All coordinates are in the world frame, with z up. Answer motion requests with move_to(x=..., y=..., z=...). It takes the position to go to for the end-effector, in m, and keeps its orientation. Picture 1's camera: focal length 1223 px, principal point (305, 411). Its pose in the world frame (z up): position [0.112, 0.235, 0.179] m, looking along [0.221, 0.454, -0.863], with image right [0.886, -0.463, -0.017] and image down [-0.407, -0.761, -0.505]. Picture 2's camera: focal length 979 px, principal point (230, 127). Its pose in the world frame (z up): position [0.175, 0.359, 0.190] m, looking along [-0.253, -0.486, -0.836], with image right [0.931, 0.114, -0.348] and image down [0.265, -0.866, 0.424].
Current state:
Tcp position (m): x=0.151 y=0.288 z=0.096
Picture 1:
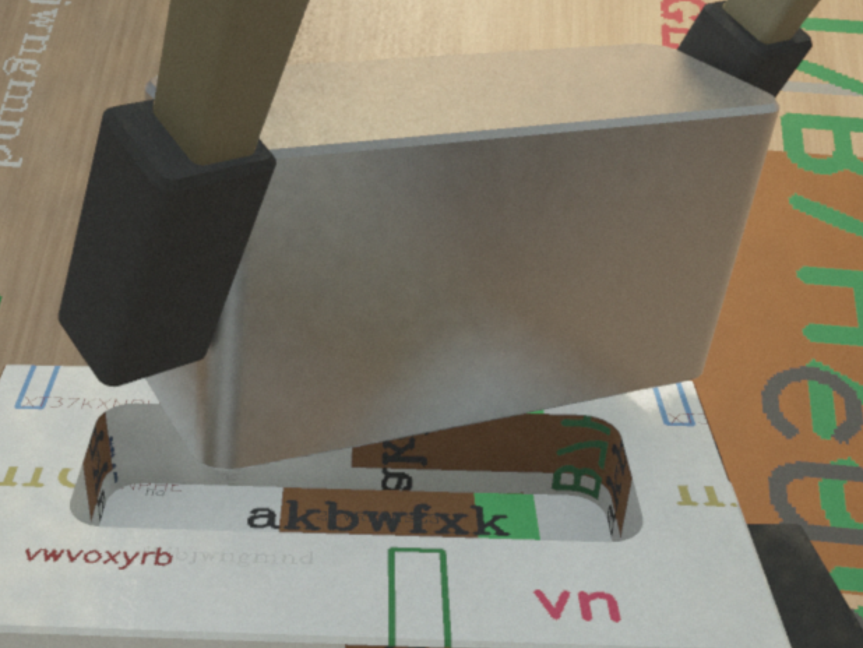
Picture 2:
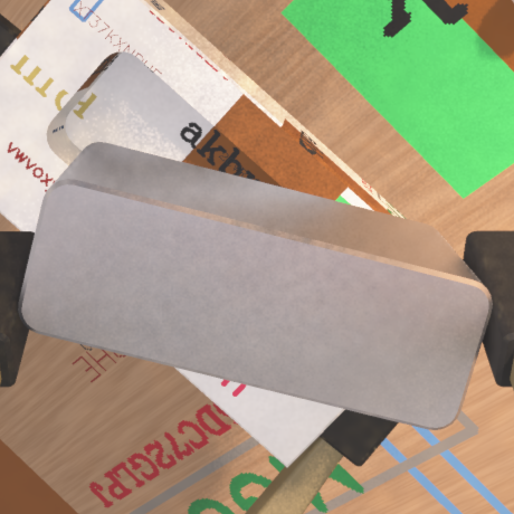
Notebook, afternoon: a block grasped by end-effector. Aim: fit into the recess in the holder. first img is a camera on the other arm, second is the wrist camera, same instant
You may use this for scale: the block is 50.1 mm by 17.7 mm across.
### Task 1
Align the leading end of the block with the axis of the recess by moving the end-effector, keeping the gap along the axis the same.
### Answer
move_to(x=0.144, y=0.290, z=0.097)
